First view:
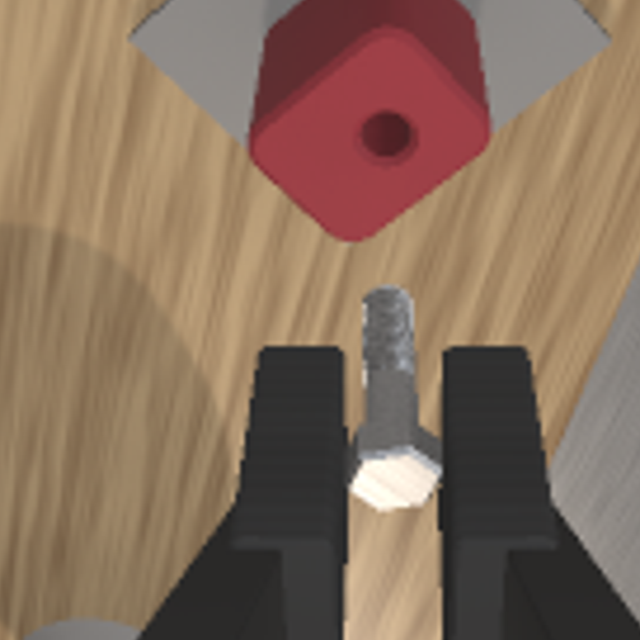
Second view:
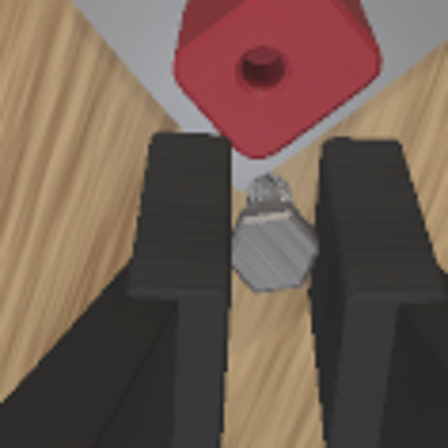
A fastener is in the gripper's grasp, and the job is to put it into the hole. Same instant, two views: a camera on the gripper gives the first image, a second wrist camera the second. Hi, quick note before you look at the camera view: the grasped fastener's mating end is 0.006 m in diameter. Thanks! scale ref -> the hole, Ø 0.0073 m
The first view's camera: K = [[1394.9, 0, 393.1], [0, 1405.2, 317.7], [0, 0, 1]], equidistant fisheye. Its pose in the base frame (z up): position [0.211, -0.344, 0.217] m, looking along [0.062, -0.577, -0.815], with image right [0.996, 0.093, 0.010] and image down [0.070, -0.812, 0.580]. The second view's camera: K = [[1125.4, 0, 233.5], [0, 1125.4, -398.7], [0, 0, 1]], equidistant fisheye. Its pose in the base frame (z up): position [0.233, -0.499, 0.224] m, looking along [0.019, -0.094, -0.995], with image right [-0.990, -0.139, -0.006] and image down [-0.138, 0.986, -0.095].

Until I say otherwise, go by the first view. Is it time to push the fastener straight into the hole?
Not yet. Tilt the fastener's back end 9.3° nearer to the camera, pivoting on its tip. Move the fastener 2 mm further from the camera. Then slide it straight in.
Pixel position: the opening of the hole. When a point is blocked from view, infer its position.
(386, 138)
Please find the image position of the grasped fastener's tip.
(387, 302)
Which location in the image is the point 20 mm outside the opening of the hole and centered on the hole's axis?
(386, 210)
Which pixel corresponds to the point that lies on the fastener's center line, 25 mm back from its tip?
(393, 472)
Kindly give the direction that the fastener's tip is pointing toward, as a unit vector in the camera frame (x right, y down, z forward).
[-0.03, -0.70, 0.71]
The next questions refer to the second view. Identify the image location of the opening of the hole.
(263, 72)
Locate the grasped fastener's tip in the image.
(269, 193)
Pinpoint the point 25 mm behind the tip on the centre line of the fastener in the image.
(272, 250)
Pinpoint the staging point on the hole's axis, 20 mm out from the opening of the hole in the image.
(265, 113)
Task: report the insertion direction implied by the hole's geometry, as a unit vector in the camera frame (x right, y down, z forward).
[0.01, 0.10, 1.00]
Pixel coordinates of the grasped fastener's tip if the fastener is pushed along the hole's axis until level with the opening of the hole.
(262, 86)
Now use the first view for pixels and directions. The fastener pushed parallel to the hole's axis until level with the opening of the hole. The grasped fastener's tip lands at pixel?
(385, 122)
